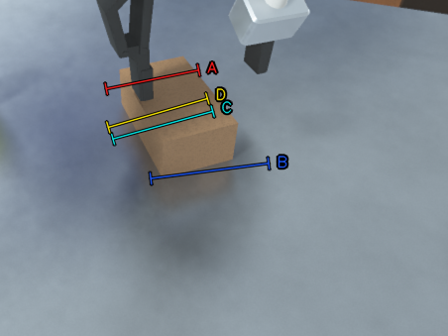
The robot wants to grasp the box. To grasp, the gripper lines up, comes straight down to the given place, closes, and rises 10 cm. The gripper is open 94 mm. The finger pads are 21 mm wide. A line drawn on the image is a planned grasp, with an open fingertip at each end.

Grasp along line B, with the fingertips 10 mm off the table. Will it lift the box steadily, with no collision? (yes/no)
no
